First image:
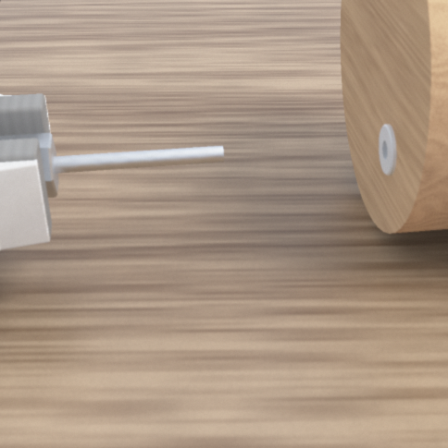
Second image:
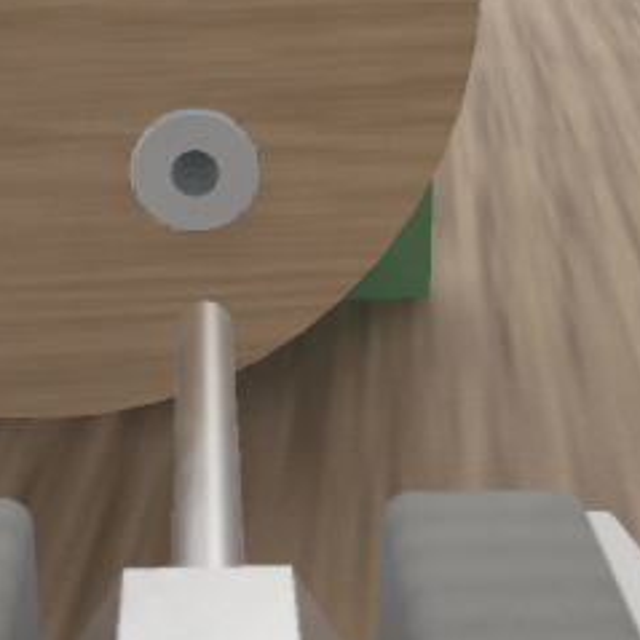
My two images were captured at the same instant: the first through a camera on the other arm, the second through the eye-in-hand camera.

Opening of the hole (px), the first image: (384,150)
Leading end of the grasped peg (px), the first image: (223,153)
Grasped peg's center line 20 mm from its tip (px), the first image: (144,159)
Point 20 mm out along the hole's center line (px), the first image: (310,155)
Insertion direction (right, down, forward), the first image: [0.99, -0.08, 0.14]
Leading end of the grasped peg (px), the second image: (204,326)
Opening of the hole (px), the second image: (195,173)
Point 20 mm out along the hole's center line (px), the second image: (194,245)
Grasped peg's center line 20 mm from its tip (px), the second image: (206,458)
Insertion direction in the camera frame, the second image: [-0.02, -0.38, 0.92]
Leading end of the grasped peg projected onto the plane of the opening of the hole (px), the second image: (202,150)
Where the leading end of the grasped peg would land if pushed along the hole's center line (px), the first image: (386,143)

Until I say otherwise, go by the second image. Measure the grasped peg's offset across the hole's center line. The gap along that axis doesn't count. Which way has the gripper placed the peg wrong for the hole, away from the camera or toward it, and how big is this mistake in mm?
Toward the camera, 2.5 mm.

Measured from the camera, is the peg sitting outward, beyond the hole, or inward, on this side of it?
Inward

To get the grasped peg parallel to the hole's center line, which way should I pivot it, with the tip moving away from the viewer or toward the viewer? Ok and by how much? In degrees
0.0 deg

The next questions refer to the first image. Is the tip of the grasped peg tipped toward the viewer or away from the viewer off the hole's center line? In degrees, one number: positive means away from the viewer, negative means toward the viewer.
0.0
